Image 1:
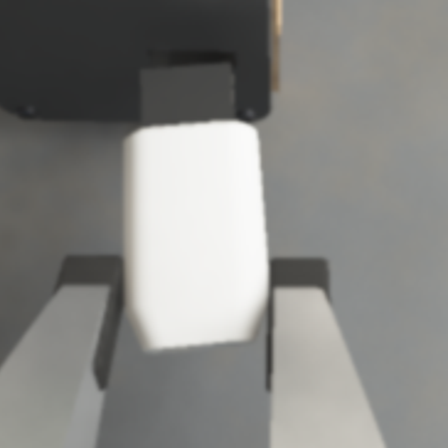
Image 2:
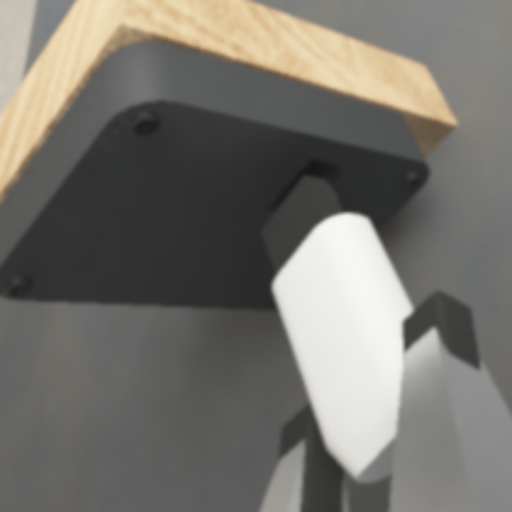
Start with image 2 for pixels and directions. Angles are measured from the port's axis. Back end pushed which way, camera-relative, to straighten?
Away from the camera.

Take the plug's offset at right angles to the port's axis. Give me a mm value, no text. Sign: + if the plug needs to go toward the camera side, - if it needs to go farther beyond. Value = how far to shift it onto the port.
-2.2

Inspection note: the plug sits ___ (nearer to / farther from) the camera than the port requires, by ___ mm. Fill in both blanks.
Nearer to, 2.2 mm

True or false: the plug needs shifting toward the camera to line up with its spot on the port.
False

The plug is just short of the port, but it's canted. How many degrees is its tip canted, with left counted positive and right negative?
+5°

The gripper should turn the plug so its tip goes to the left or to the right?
So the tip goes to the right.

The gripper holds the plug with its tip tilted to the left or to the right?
The tip is tilted to the left.

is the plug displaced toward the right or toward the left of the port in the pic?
toward the left

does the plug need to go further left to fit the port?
no
